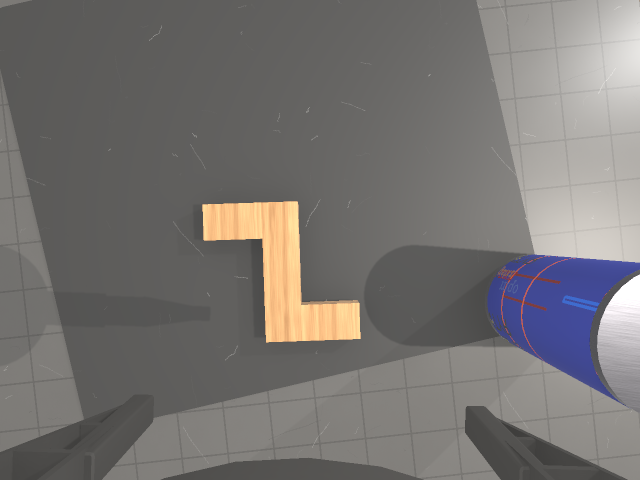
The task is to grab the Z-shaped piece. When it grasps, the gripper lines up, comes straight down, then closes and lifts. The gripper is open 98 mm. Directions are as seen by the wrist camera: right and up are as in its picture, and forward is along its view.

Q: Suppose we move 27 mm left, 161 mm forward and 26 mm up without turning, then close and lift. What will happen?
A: It's held firmly, and lifts cleanly.

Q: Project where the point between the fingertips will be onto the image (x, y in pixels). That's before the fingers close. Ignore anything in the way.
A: (276, 281)

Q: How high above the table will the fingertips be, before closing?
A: 5 mm

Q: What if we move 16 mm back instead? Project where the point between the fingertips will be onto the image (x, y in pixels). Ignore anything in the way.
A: (308, 437)

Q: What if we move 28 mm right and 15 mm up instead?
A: (398, 365)

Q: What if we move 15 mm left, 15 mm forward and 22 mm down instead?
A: (266, 458)
